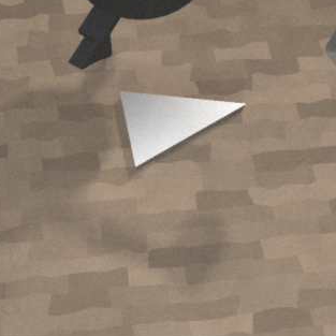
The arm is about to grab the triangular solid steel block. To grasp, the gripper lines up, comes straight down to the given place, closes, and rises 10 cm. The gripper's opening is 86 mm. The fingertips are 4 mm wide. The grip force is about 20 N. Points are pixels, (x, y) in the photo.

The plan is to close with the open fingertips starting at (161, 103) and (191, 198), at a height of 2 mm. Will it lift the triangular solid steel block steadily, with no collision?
No.
